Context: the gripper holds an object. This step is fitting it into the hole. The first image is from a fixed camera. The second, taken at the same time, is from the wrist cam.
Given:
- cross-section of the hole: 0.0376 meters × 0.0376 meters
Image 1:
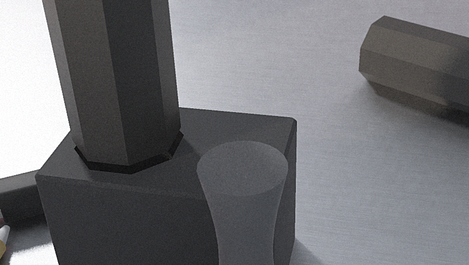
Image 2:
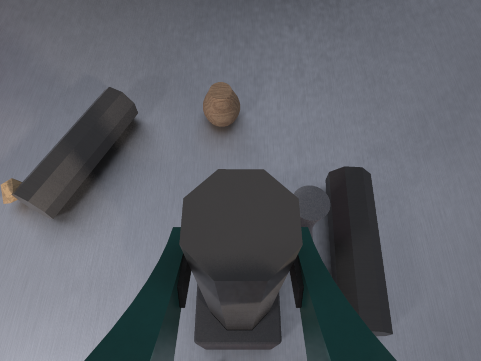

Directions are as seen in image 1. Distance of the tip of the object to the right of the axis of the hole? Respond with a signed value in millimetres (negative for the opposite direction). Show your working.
Tip at [127, 133], hole at [129, 141]
Gap along the axis ≈ 3.6 mm
Pushed straight in, it lands at [128, 141]
Its miss has a component of 0.9 px to the left
Scale that way ≈ 2.73 px/mm
Offset = 0.9 / 2.73 = 0.3 mm
Answer: -0.3

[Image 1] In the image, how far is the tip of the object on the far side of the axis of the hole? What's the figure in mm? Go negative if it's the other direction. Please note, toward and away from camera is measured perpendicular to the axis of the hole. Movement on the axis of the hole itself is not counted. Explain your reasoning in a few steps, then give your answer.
Tip at [127, 133], hole at [129, 141]
Gap along the axis ≈ 3.6 mm
Pushed straight in, it lands at [128, 141]
Its miss has a component of 0.2 px further from the camera
Scale that way ≈ 1.5 px/mm
Offset = 0.2 / 1.5 = 0.1 mm
Answer: 0.1

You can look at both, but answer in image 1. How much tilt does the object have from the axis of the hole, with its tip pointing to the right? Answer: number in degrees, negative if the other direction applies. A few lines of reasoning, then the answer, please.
Tip at [127, 133]
30 mm back along its center line: [115, 61]
If it were straight, that would be at [115, 61]
The difference has a component of 0.2 px to the right
At about 2.96 px/mm, that's 0.2 / 2.96 = 0.1 mm
Its upper end leans asin(0.1 / 30) = 0° that way
Answer: 0
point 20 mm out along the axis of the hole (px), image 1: [122, 95]
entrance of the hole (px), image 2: [239, 298]
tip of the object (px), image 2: [239, 298]
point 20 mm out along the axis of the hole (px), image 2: [239, 292]
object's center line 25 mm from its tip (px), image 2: [239, 290]
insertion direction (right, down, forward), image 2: [0.00, 0.47, 0.88]
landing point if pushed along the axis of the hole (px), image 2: [239, 299]

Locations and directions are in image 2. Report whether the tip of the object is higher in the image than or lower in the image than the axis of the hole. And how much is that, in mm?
lower, 0.4 mm

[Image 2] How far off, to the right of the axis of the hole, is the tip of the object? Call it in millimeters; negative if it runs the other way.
0.0
